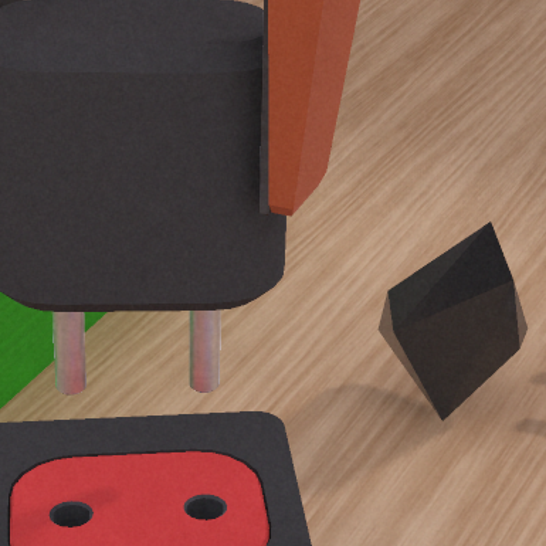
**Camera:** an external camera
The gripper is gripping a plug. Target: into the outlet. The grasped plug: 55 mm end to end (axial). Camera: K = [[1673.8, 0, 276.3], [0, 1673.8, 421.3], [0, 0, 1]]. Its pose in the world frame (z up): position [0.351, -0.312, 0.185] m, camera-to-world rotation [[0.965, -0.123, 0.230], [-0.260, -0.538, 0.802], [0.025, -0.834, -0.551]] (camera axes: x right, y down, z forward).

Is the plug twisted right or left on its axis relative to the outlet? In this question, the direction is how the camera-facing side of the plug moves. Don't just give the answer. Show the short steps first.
Across its lower end, its midline runs from (56, 388) to (218, 386)
Matched to the outlet, that would run from (56, 390) to (218, 384)
So it's rolled about 2° left
Answer: Left
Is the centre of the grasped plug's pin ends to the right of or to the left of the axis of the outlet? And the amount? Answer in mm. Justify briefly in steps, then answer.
Lower end at (137, 387), outlet at (138, 510)
Gap along the axis ≈ 13.4 mm
Pushed straight in, it lands at (139, 464)
Its miss has a component of 2.4 px right
Scale that way ≈ 6.93 px/mm
Offset = 2.4 / 6.93 = 0.3 mm
Answer: 0.3 mm right
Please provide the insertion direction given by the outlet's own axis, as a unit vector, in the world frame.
[0.00, 0.00, -1.00]
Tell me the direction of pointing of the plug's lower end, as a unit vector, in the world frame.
[-0.01, 0.01, -1.00]
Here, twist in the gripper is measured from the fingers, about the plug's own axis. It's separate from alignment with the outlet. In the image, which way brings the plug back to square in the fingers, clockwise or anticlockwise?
clockwise
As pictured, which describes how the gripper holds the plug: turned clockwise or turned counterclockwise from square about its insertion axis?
It's held turned counterclockwise from square.
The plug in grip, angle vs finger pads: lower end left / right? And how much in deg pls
0°
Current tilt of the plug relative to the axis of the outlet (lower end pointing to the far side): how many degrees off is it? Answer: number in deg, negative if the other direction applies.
0
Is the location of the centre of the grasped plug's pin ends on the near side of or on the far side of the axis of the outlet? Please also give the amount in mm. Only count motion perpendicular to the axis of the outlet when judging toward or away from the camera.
11.4 mm to the far side
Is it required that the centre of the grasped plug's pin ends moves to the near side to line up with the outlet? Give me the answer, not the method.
Yes
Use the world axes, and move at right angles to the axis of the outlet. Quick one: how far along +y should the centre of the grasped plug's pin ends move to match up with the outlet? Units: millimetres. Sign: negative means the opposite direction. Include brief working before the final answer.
Move right ≈ -0.3 mm, along [0.98, -0.18, 0.00]
Move to the far side ≈ -11.4 mm, along [0.18, 0.98, 0.00]
y: -0.3 × -0.18 + -11.4 × 0.98 = -11.1 mm
Answer: -11.1
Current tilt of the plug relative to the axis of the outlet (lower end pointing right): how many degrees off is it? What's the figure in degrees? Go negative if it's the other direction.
0
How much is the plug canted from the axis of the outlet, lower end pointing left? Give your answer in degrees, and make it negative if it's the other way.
0
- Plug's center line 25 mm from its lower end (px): (135, 231)
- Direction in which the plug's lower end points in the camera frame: [-0.03, 0.83, 0.55]
